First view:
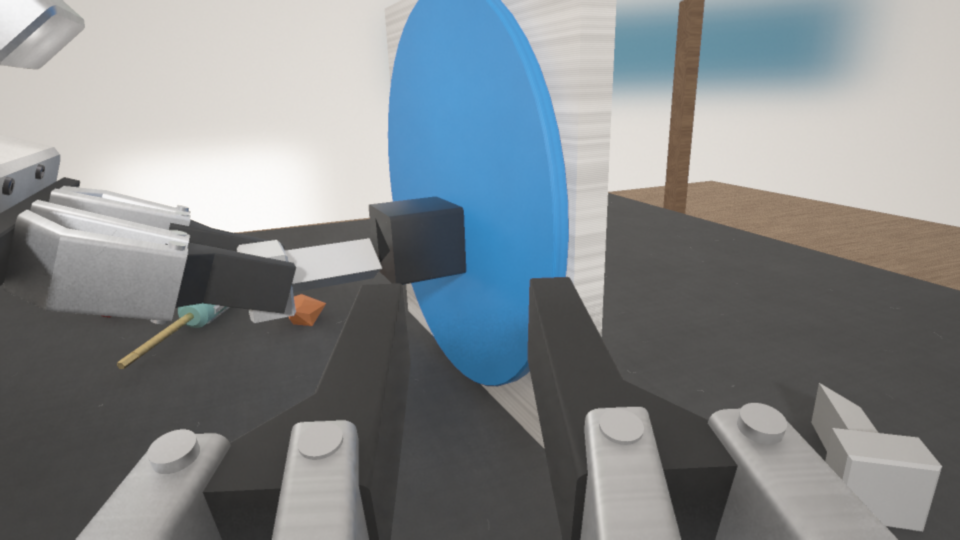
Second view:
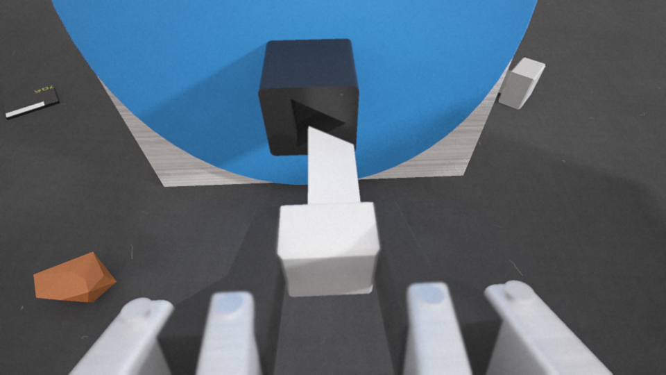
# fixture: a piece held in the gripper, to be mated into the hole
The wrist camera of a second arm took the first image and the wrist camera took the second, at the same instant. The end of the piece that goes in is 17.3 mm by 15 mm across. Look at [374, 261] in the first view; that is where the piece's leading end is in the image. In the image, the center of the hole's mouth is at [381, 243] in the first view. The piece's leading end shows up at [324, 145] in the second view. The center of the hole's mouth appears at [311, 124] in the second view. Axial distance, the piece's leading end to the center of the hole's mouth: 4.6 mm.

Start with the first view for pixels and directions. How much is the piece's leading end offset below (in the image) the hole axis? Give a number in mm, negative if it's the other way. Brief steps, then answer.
Tip at [374, 261], hole at [381, 243]
Gap along the axis ≈ 4.6 mm
Pushed straight in, it lands at [385, 259]
Its miss has a component of 16.5 px down in the image
Scale that way ≈ 2.44 px/mm
Offset = 16.5 / 2.44 = 6.8 mm
So: +6.8

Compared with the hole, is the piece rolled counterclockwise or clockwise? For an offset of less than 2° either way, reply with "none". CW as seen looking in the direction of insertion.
none

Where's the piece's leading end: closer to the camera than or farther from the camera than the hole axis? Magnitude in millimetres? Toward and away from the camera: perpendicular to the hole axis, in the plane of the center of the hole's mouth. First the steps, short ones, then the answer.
The first view: tip at [374, 261], hole at [381, 243]
The second view: tip at [324, 145], hole at [311, 124]
Let g be the gap along the axis, d the offset away from the first view's camera, and s the offset downward in the first view
s ≈ 6.8 mm
In the first view it looks 3.8 mm out along the axis: 0.97 g + 0.25 d = 3.8
In the second view it looks 4.6 mm across the axis (right is positive): -0.94 d + 0.34 s = 4.6
Solving: g = 4.5 mm, d = -2.4 mm
So: 2.4 mm closer
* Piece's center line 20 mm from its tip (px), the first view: [324, 269]
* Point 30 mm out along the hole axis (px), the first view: [306, 255]
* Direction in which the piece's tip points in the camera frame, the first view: [0.90, -0.17, 0.41]
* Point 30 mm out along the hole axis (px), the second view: [311, 191]
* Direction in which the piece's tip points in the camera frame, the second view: [-0.05, -0.77, 0.63]
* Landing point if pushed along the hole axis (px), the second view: [324, 136]
